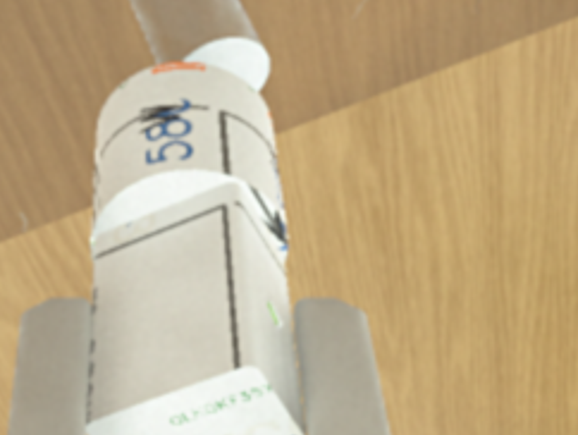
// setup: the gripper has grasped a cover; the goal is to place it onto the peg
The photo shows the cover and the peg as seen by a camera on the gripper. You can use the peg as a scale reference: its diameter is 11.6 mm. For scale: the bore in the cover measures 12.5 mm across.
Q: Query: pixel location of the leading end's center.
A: (184, 133)
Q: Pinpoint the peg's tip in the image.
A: (220, 78)
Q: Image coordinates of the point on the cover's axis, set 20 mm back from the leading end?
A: (189, 259)
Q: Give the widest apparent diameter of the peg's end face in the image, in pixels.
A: 104
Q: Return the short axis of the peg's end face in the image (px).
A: 69
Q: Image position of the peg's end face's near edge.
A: (206, 45)
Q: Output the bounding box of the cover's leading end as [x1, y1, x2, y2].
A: [97, 60, 271, 201]
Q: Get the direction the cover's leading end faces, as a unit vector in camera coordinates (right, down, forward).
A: [0.00, -0.59, 0.80]
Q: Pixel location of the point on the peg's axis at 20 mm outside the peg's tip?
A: (283, 211)
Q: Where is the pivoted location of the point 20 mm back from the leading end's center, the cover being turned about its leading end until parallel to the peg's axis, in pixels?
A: (247, 279)
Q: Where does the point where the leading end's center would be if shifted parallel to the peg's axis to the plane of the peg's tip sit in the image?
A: (165, 89)
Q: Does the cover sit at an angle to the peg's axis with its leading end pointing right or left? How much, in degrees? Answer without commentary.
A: 11.7 degrees right
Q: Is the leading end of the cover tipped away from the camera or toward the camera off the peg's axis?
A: away
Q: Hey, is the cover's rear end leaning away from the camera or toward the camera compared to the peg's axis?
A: toward
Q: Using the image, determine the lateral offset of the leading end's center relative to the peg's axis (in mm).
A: 6.4
